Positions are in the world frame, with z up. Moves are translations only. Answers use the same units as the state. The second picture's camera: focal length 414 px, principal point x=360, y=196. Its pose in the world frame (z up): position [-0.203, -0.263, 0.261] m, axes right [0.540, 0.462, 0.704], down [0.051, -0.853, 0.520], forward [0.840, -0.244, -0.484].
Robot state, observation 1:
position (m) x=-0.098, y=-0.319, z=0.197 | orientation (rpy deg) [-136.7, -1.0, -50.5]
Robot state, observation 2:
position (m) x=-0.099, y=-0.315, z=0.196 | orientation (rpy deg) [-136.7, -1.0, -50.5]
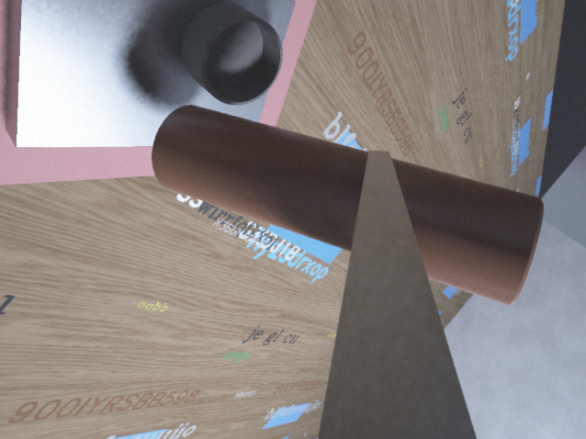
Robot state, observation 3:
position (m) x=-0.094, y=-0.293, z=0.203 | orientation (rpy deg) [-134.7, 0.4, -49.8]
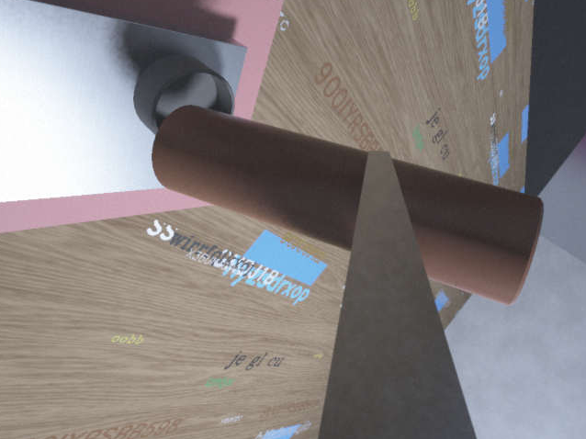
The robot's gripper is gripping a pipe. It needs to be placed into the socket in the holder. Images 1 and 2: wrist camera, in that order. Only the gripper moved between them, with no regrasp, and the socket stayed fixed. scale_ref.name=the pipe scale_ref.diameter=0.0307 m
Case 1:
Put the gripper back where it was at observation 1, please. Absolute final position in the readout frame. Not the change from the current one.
x=-0.098, y=-0.319, z=0.197
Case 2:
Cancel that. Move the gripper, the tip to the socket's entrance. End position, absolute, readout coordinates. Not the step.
x=-0.084, y=-0.284, z=0.186
